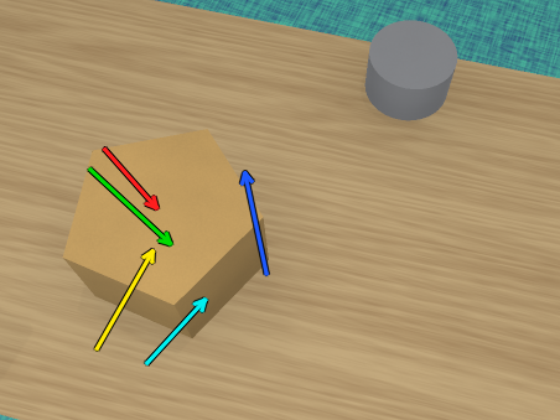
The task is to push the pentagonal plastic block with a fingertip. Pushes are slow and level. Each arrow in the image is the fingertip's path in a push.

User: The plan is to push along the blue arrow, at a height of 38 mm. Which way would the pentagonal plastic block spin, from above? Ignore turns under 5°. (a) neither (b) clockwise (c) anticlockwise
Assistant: c
